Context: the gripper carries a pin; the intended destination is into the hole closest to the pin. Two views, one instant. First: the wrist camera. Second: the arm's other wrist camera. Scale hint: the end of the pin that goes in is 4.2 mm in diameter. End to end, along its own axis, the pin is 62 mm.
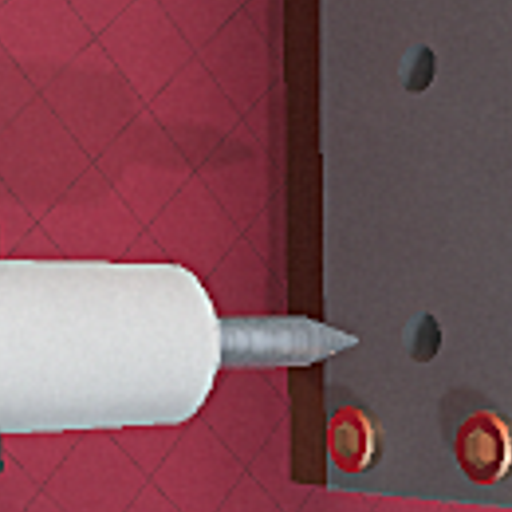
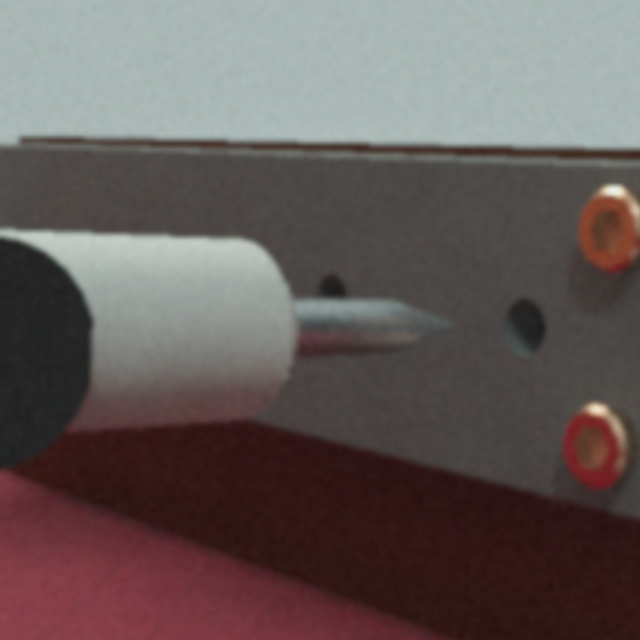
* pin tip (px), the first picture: [355, 340]
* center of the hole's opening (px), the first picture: [421, 337]
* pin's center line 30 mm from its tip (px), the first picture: [61, 345]
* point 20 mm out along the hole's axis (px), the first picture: [256, 339]
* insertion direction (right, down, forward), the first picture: [0.70, -0.02, 0.71]
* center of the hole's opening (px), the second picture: [524, 327]
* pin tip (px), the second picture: [450, 326]
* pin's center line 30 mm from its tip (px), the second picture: [112, 332]
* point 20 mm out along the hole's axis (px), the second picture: [338, 330]
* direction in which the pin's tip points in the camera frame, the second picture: [0.70, -0.02, 0.71]
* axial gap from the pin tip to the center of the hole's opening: 9 mm
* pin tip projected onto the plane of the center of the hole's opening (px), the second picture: [526, 325]
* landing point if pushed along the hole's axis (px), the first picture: [423, 339]
